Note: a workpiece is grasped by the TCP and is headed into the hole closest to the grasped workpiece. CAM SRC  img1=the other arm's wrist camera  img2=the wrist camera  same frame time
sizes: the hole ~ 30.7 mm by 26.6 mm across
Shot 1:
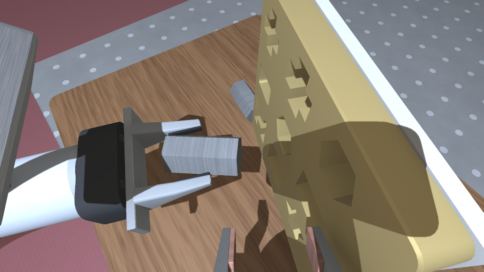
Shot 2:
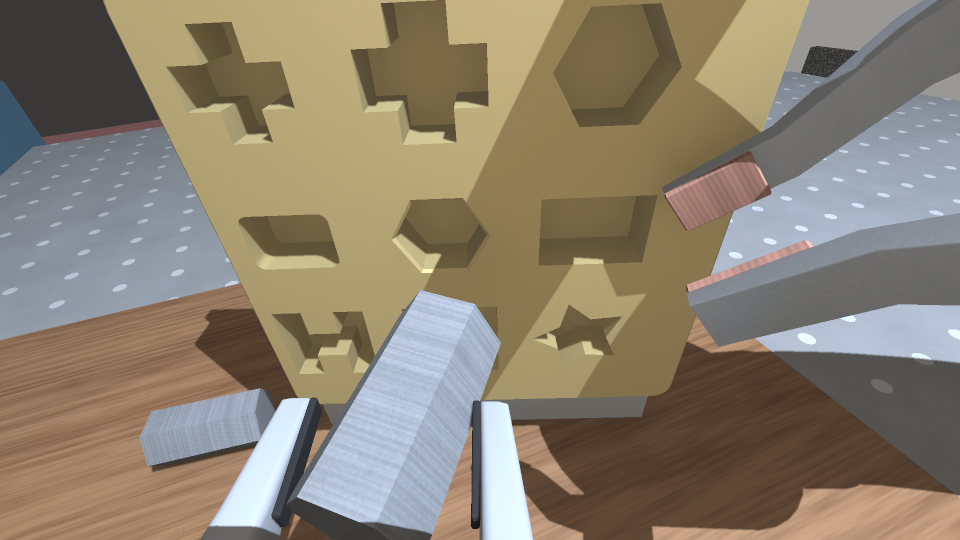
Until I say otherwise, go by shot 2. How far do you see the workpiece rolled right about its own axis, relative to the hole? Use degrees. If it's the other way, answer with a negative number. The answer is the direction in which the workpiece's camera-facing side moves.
5
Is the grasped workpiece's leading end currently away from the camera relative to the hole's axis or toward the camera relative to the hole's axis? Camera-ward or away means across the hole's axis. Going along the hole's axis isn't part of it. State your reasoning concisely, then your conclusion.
Shot 2: leading end at [449, 328], hole at [440, 237]
Shot 1: leading end at [239, 155], hole at [283, 136]
Let g be the gap along the axis, d the offset away from shot 2's camera, and s the offset to the right in shot 2
s ≈ 5.7 mm
In shot 2 it looks 24.7 mm out along the axis: 0.54 g + 0.84 d - 0.03 s = 24.7
In shot 1 it looks 33.6 mm out along the axis: 0.96 g + 0.27 d - 0.09 s = 33.6
Solving: g = 33.2 mm, d = 8.3 mm
So: away
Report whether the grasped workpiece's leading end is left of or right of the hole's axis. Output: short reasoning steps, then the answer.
Leading end at [449, 328], hole at [440, 237]
Gap along the axis ≈ 33.2 mm
Pushed straight in, it lands at [455, 260]
Its miss has a component of 16.8 px right
Scale that way ≈ 2.97 px/mm
Offset = 16.8 / 2.97 = 5.7 mm
So: right
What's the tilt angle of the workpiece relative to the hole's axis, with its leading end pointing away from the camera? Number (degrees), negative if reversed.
-9
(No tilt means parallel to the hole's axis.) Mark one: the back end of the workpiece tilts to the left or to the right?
left
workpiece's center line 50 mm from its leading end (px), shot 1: [173, 153]
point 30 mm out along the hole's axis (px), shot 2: [432, 296]
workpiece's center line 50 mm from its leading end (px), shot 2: [357, 518]
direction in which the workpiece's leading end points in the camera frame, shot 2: [0.31, -0.66, 0.69]
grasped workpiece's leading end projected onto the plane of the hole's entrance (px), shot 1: [283, 147]
